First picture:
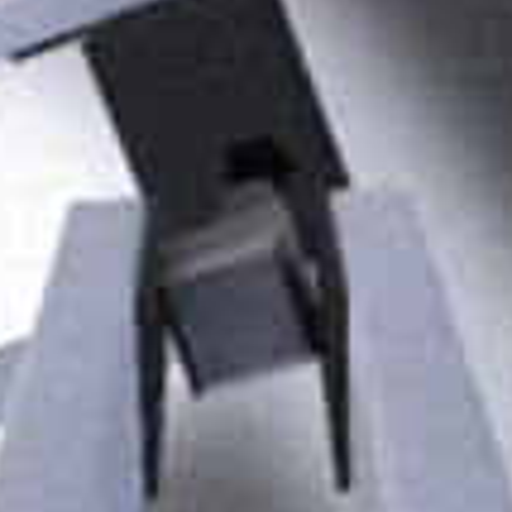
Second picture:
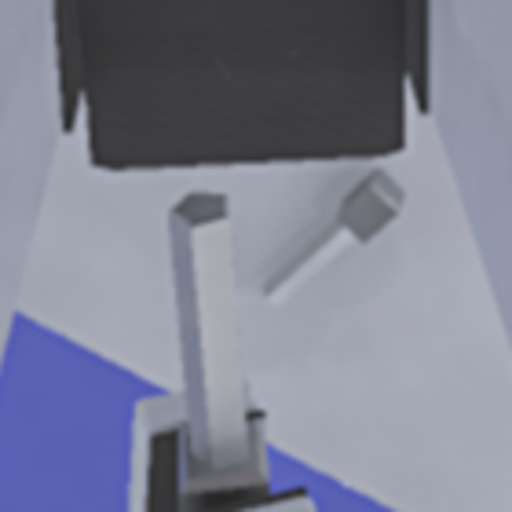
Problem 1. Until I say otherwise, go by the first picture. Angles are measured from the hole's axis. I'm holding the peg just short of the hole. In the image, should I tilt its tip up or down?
Up
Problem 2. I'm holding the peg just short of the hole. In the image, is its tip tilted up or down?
Down
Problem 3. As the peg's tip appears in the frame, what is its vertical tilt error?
Tip tilted down
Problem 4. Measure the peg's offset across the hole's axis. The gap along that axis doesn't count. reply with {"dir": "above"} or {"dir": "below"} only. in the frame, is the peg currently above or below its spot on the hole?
{"dir": "below"}
